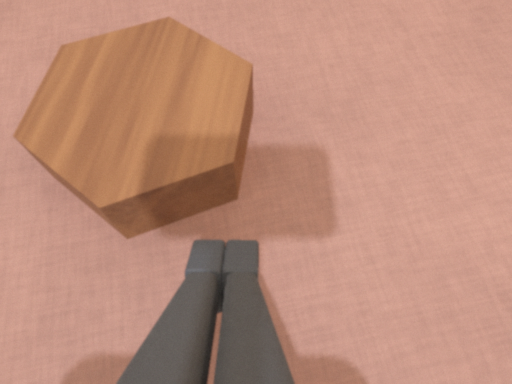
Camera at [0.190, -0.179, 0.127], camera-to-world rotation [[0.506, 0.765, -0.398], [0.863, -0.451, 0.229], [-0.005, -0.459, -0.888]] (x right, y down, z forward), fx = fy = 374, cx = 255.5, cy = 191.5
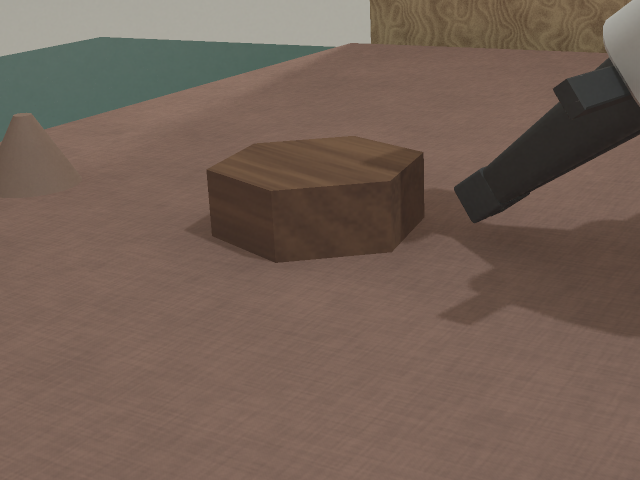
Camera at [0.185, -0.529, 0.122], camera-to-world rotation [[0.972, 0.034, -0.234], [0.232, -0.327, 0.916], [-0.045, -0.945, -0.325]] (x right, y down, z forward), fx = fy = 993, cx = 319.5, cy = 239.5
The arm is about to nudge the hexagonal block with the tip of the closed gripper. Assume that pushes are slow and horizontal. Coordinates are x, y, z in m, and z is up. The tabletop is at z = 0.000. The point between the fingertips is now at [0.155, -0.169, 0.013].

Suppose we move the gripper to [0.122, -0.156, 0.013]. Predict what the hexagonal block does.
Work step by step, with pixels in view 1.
The push goes from [226, 259] to [216, 162].
In view 1, it goes mostly up.
The center of mass is at [149, 122].
The push's line passes right of the center of mass.
Pushing up, right of the center of mass, turns it counterclockwise.
Answer: It slides, and turns counterclockwise by about 10° (seen from above).
